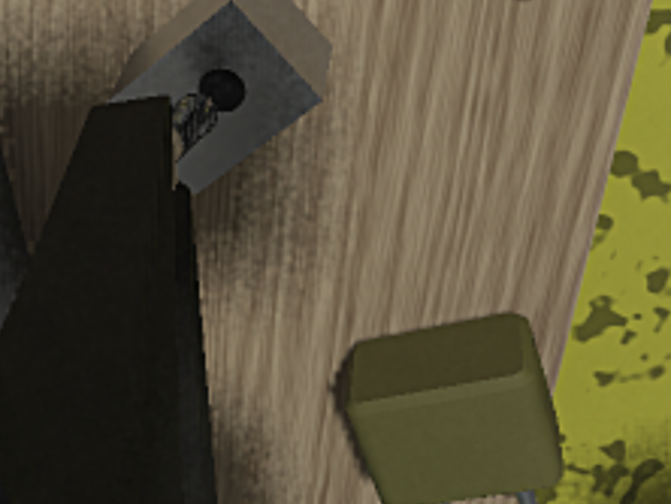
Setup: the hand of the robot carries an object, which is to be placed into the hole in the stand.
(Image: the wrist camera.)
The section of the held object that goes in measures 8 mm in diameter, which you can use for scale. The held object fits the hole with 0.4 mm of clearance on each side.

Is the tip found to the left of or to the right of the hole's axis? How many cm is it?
Left, 0.3 cm
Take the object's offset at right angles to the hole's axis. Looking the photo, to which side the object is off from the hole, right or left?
Left
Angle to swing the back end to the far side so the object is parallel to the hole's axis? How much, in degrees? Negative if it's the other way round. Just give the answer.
4
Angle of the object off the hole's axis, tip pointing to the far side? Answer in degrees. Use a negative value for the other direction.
4
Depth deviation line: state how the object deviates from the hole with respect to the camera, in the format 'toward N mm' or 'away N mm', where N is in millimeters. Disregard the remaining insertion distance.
away 1 mm
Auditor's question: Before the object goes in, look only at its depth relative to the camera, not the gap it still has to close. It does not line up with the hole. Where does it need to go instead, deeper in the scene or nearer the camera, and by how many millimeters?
Nearer the camera, 1 mm
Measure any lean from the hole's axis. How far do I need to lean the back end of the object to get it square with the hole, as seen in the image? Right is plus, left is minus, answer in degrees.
13°
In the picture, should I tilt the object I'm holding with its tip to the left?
Yes
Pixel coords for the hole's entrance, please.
x=221, y=90
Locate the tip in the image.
x=197, y=113
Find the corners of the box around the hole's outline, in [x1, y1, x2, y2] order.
[198, 68, 245, 112]
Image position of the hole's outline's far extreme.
x=214, y=110
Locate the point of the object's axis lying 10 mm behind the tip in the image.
x=176, y=130
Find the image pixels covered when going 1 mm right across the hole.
5.4
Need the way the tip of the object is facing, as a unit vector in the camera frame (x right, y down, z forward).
[0.36, -0.37, 0.85]
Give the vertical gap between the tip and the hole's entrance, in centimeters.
0.9 cm
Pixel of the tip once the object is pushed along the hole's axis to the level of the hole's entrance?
x=205, y=91
